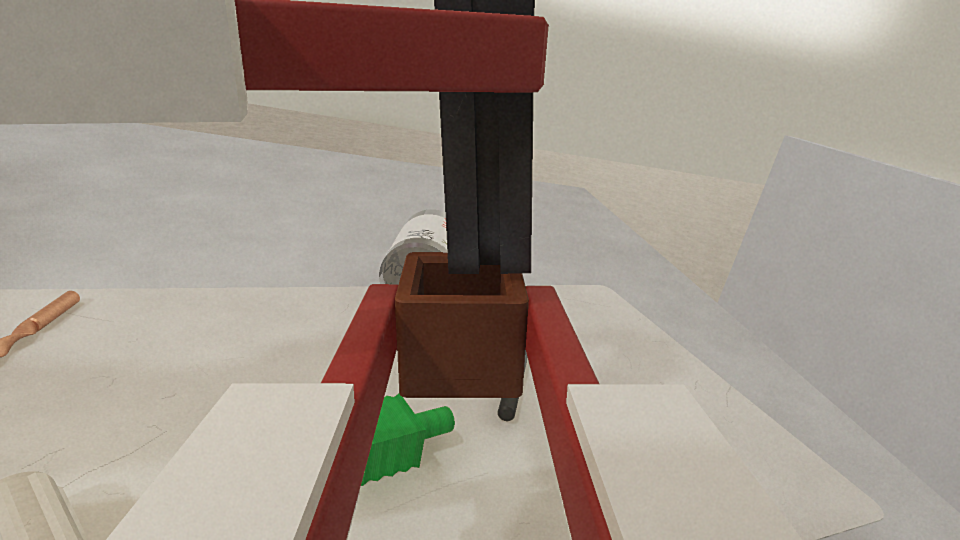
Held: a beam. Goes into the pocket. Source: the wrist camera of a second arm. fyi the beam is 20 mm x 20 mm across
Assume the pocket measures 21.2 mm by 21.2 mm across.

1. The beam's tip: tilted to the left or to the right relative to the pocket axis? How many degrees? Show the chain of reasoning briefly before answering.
Tip at (491, 258)
50 mm back along its center line: (487, 49)
If it were straight, that would be at (497, 49)
The difference has a component of 10.8 px to the left
At about 4.51 px/mm, that's 10.8 / 4.51 = 2.4 mm
Its rear end leans asin(2.4 / 50) = 3° that way, so its tip points to the right
Answer: right, 3 degrees
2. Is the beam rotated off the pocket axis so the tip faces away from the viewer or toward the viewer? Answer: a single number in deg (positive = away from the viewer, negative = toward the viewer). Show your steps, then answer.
If it were straight, the beam would be seen about 68° from end-on
It's seen about 68° from end-on
Its rear end leans 68 - 68 = 0°
Answer: 0
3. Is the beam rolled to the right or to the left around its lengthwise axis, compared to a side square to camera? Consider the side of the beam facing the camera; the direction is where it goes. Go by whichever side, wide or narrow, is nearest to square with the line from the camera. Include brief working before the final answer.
Across its tip, its midline runs from (452, 258) to (529, 258)
Square to the camera, that would run from (452, 259) to (529, 257)
So it's rolled about 2° to the left
Answer: left
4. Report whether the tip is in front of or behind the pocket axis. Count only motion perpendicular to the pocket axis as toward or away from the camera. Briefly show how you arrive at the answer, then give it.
Tip at (491, 258), pocket at (462, 274)
Gap along the axis ≈ 2.5 mm
Pushed straight in, it lands at (490, 267)
Its miss has a component of 7.7 px away from the viewer
Scale that way ≈ 1.55 px/mm
Offset = 7.7 / 1.55 = 5.0 mm
Answer: behind
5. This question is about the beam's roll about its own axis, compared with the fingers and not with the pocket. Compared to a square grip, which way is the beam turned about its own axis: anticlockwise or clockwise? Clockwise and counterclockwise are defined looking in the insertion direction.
clockwise
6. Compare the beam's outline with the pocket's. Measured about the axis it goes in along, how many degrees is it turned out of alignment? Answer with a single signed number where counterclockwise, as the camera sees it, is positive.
-5 degrees
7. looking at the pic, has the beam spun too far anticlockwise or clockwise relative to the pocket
clockwise
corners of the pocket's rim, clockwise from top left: (423, 257), (501, 258), (507, 292), (416, 292)
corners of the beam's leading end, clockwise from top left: (456, 244), (528, 244), (531, 273), (448, 273)
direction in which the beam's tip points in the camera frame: [0.03, 0.92, 0.39]
